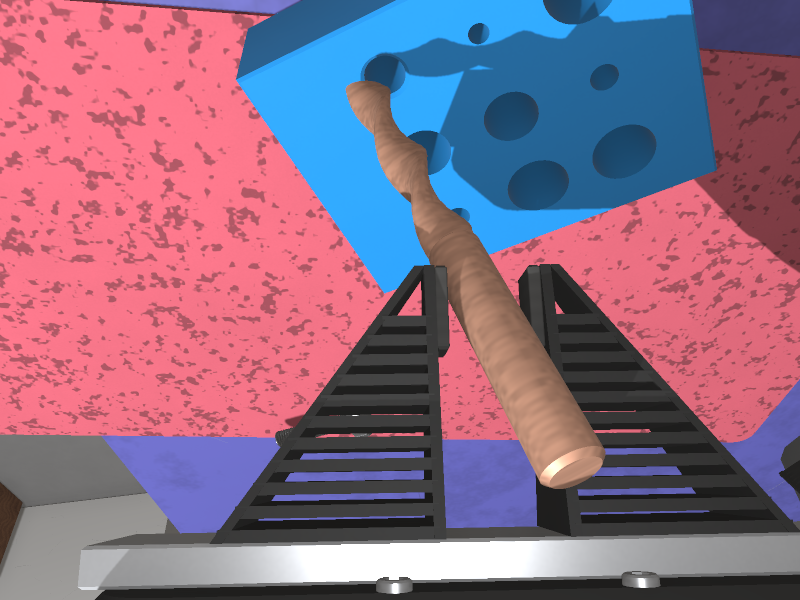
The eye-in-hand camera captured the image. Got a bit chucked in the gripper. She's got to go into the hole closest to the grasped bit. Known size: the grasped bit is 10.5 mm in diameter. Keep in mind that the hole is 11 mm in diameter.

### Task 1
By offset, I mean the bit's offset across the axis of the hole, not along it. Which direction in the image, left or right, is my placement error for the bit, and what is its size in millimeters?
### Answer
Left, 5 mm
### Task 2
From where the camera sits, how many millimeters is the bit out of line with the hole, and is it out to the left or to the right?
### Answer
5 mm, to the left
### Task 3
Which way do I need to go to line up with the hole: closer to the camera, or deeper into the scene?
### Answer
Deeper into the scene.
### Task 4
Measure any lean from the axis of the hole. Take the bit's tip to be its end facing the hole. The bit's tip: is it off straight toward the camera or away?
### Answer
Toward, by 2°.
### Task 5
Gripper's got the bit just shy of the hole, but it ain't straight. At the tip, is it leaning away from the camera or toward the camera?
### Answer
Toward
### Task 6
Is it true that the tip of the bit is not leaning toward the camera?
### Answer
No
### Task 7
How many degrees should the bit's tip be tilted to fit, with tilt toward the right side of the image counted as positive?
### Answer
15°
